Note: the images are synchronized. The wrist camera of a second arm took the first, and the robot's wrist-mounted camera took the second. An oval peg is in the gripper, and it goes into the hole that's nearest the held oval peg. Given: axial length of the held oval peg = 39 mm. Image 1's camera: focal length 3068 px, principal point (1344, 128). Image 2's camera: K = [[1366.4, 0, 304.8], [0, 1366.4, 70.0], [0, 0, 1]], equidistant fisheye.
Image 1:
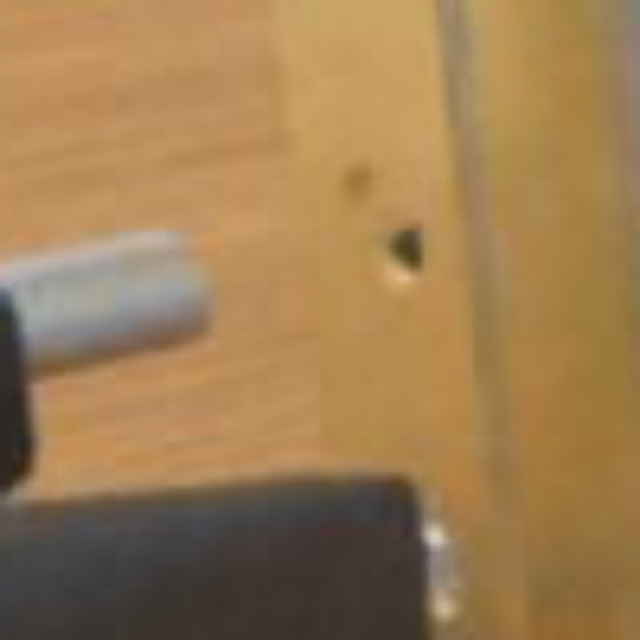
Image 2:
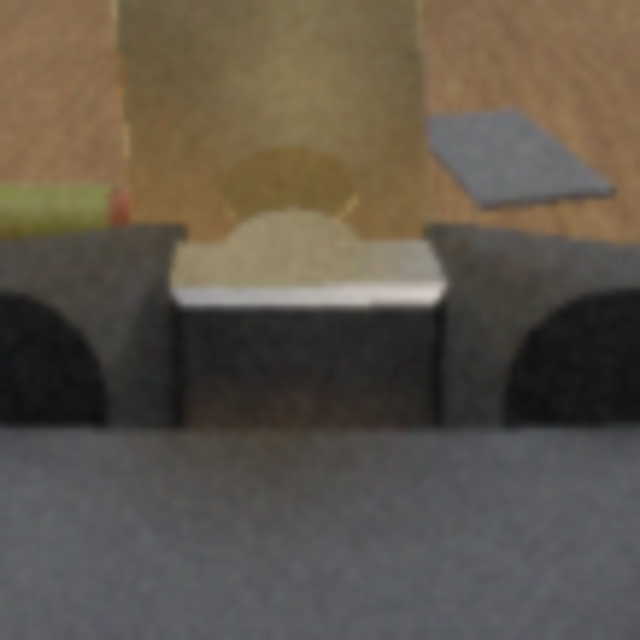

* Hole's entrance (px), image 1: (381, 223)
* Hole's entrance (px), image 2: (288, 192)
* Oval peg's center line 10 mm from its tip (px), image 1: (54, 314)
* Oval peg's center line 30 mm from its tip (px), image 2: (303, 369)
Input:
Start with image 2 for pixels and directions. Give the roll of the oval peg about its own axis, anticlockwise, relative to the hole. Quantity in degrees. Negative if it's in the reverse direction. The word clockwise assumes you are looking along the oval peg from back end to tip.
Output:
-3
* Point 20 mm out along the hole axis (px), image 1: (153, 279)
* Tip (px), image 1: (174, 286)
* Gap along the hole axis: 19 mm
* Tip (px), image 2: (292, 254)
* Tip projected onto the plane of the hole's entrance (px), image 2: (294, 199)
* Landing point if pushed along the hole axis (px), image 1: (385, 234)
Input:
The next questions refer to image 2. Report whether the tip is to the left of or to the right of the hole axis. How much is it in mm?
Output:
Right, 1 mm
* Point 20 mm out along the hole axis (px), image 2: (286, 251)
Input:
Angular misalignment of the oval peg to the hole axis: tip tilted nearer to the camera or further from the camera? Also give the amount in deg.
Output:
Further, 2 degrees
